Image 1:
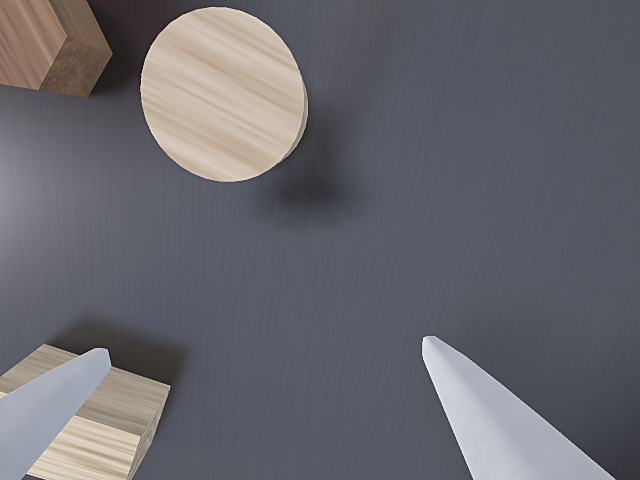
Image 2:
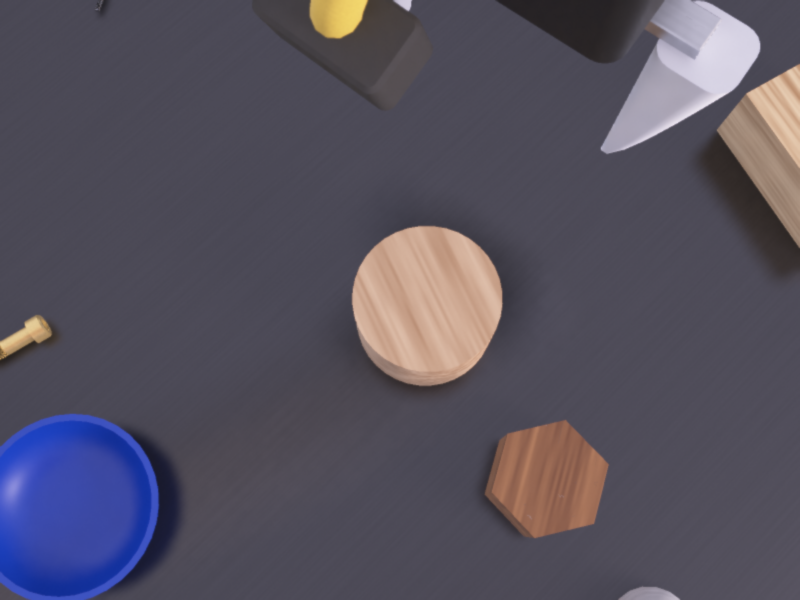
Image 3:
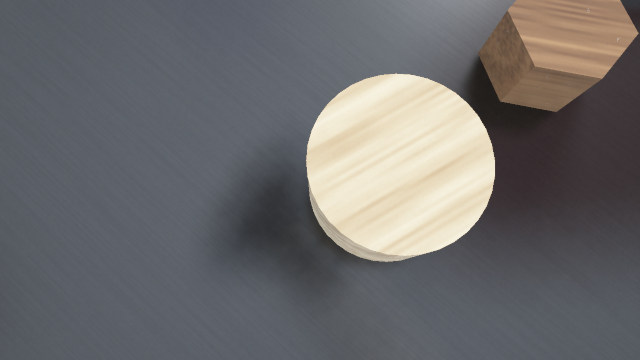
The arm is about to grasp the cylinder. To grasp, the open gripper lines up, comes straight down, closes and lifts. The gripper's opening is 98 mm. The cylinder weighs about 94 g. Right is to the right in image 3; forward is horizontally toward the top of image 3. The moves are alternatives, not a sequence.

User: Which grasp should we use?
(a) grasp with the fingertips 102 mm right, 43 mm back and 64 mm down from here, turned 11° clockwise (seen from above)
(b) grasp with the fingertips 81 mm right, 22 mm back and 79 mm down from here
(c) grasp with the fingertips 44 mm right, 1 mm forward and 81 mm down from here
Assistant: (b)

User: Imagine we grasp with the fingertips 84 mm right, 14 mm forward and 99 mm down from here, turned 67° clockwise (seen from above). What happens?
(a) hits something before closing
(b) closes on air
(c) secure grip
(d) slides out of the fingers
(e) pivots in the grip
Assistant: d

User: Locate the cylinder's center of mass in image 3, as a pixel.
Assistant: [391, 174]

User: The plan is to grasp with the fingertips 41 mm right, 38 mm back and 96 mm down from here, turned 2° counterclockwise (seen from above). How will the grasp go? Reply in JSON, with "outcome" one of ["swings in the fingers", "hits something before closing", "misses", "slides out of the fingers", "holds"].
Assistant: {"outcome": "hits something before closing"}

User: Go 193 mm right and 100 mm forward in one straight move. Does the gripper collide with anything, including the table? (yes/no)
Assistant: no

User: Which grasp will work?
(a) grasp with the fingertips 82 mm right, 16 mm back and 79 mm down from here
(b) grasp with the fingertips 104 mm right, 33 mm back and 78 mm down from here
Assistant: (a)

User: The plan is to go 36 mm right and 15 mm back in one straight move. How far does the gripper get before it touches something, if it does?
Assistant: All the way

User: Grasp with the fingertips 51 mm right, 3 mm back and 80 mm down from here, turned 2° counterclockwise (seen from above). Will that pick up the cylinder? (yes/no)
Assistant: no

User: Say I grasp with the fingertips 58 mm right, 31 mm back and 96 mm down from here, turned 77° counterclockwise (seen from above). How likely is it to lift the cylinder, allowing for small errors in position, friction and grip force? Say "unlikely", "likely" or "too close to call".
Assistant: too close to call
